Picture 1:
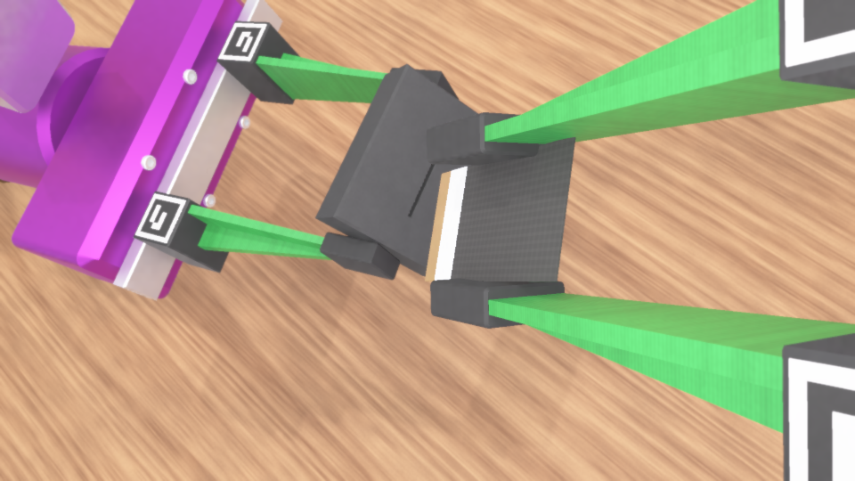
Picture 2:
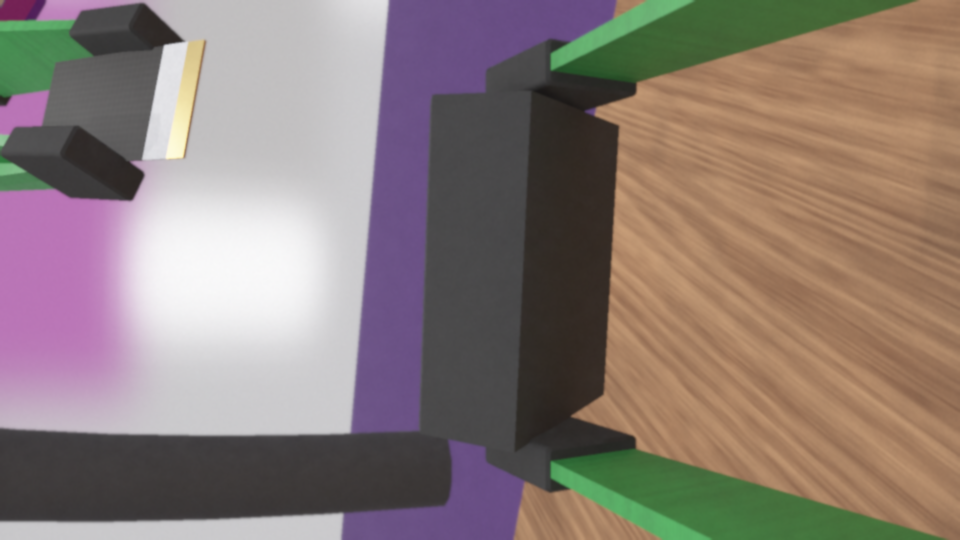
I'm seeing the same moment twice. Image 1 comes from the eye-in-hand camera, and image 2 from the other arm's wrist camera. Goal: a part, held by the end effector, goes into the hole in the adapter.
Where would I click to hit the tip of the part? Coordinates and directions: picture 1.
(434, 227)
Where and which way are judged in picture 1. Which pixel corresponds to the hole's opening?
(425, 181)
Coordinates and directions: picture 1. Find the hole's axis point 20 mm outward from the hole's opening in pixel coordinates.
(461, 176)
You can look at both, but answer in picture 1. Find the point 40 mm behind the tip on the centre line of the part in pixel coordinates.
(561, 208)
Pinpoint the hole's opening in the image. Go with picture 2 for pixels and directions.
(485, 245)
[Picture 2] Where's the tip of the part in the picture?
(194, 98)
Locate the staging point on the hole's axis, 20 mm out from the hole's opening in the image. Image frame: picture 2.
(386, 238)
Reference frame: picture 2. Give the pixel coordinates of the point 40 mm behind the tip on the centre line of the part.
(48, 113)
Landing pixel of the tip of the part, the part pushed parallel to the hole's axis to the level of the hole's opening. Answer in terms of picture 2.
(442, 88)
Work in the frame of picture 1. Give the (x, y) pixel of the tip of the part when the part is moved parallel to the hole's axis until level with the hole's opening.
(344, 228)
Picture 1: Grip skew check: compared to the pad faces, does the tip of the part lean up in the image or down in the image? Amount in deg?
down, 4°
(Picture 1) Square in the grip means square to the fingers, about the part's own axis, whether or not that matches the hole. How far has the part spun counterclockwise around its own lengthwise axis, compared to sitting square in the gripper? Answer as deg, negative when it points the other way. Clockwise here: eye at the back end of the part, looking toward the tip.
-14
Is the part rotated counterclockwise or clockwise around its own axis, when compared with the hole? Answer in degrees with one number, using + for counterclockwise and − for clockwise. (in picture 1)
15
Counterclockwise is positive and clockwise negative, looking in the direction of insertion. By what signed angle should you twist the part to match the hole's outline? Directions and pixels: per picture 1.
-15°
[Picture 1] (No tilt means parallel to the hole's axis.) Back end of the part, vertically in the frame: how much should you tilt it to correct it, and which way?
4°, down
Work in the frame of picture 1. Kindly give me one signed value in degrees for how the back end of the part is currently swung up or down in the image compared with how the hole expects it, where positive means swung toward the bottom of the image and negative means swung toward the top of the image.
-4°
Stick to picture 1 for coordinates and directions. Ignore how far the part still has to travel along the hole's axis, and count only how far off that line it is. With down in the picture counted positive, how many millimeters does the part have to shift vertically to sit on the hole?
-10.9 mm
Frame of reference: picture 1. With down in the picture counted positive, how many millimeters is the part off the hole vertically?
10.9 mm
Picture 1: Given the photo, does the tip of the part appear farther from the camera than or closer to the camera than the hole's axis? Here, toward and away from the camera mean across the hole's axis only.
closer
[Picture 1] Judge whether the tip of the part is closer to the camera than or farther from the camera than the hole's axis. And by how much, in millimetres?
closer, 26.3 mm
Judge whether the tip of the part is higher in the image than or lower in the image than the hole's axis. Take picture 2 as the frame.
higher
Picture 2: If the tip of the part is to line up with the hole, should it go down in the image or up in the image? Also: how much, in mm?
down, 24.3 mm
